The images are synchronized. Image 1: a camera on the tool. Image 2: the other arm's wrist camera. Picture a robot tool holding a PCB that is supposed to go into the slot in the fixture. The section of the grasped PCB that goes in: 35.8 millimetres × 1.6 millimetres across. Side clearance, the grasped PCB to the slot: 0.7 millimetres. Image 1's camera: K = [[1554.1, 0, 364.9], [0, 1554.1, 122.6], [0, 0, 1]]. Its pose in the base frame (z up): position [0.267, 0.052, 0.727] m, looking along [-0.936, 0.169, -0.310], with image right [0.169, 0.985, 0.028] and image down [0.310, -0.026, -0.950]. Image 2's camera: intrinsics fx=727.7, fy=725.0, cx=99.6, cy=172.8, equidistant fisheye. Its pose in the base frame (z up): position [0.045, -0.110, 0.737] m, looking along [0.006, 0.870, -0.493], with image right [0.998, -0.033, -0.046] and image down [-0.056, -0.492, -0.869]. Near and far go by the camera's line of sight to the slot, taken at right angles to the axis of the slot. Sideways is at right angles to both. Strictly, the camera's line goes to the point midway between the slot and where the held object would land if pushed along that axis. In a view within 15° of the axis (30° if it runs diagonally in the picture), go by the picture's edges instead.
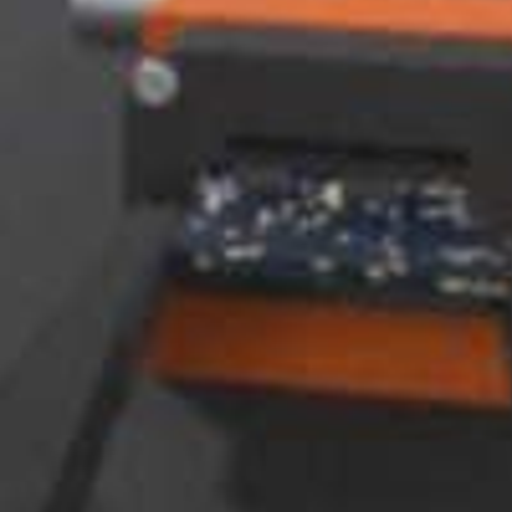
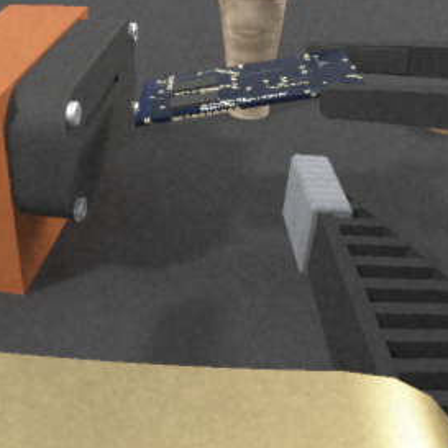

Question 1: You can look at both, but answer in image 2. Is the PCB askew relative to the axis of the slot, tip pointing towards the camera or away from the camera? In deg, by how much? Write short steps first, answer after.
If it were straight, the PCB would be seen about 78° from end-on
It's seen about 82° from end-on
Its rear end leans 82 - 78 = 4° away from the camera, so its tip points towards the camera
Answer: Towards, 4°
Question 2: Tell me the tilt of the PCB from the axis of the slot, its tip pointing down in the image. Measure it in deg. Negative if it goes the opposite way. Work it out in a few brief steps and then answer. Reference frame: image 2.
Tip at (139, 102)
50 mm back along its center line: (308, 74)
If it were straight, that would be at (311, 116)
The difference has a component of 41.9 px up in the image
At about 3.48 px/mm, that's 41.9 / 3.48 = 12.0 mm
Its rear end leans asin(12.0 / 50) = 14° that way, so its tip points down in the image
Answer: 14
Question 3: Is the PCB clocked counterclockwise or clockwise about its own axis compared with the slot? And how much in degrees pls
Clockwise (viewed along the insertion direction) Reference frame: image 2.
Clockwise, 4°
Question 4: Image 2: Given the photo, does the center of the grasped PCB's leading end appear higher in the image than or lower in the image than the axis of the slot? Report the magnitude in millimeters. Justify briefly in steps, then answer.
Tip at (139, 102), slot at (102, 100)
Gap along the axis ≈ 11.4 mm
Pushed straight in, it lands at (102, 99)
Its miss has a component of 0.2 px up in the image
Scale that way ≈ 3.35 px/mm
Offset = 0.2 / 3.35 = 0.1 mm
Answer: Higher, 0.1 mm
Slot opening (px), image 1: (346, 152)
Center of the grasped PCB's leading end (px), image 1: (335, 177)
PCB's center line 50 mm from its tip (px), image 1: (338, 246)
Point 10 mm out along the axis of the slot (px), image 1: (336, 174)
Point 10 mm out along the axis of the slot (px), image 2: (135, 102)
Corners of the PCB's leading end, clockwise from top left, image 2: (143, 81), (144, 86), (134, 127), (133, 122)
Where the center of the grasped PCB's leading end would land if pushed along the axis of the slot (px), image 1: (346, 152)
